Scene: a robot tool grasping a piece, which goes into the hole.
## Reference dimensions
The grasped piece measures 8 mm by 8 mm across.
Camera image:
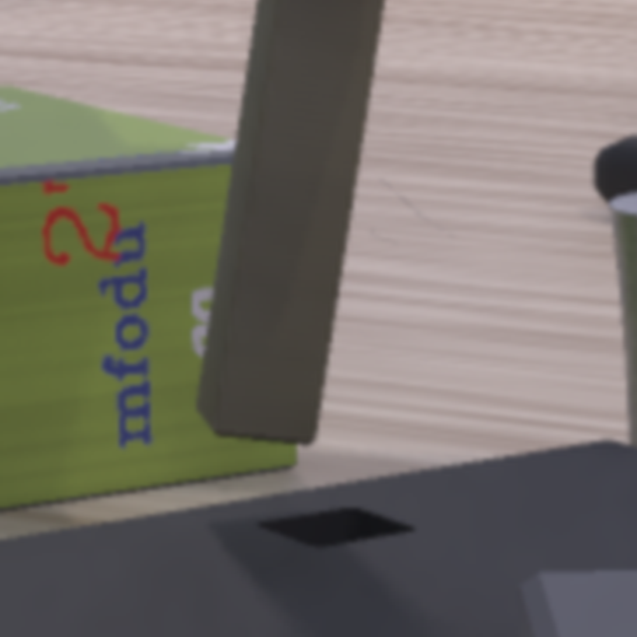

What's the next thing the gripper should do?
Swing the piece's top 10° to the left, pivoting on its bottom. Roll it 21° anticlockwise, as seen from its top. Move the piece 6 mm to the right and 8 mm toward the viewer. Then guide it straight in.
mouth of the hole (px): (336,526)
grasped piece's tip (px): (254,430)
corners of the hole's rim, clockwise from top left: (250,523), (354,505), (422,530), (316,548)
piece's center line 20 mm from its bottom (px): (294,168)
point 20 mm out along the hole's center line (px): (331,257)
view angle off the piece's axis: 78°
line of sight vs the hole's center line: 76°
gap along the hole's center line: 6 mm
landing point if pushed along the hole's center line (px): (255,503)
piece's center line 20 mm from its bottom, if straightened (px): (248,165)
